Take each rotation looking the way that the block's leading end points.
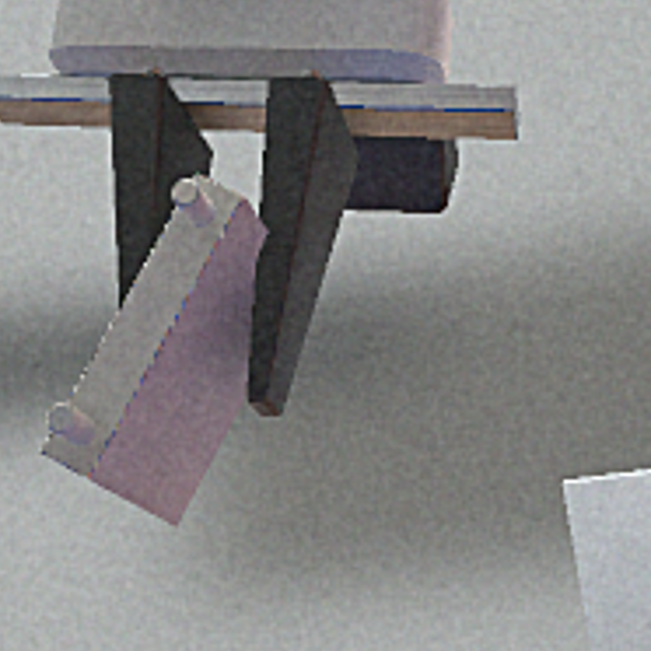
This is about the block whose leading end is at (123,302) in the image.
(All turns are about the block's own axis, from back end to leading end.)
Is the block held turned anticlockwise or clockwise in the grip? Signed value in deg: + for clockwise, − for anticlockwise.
-22

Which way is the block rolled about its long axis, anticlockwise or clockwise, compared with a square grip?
anticlockwise
